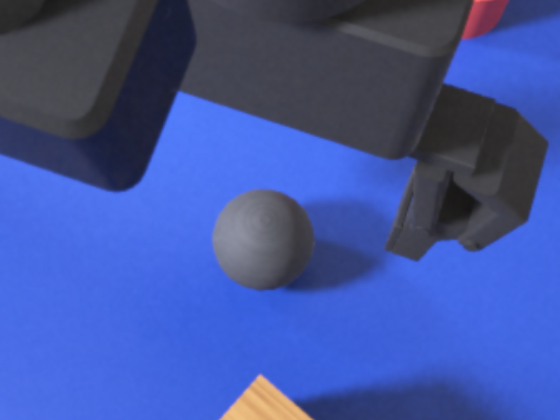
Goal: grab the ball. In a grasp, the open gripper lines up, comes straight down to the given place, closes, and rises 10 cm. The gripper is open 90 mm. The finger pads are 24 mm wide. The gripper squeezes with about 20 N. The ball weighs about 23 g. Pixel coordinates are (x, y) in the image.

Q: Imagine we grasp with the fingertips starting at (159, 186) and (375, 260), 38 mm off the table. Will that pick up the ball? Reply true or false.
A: false
